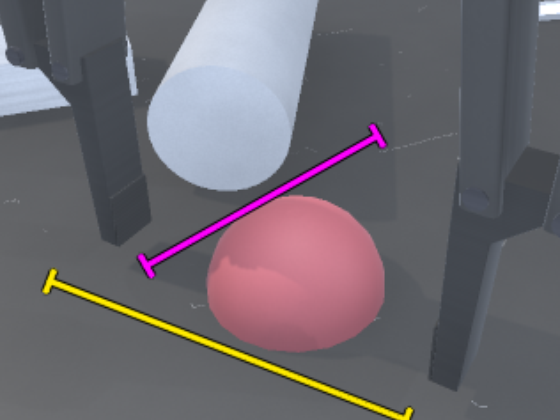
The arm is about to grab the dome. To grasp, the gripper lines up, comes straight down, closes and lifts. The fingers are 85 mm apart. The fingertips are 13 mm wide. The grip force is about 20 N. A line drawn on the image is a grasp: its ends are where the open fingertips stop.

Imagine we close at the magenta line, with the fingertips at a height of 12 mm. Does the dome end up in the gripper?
No.
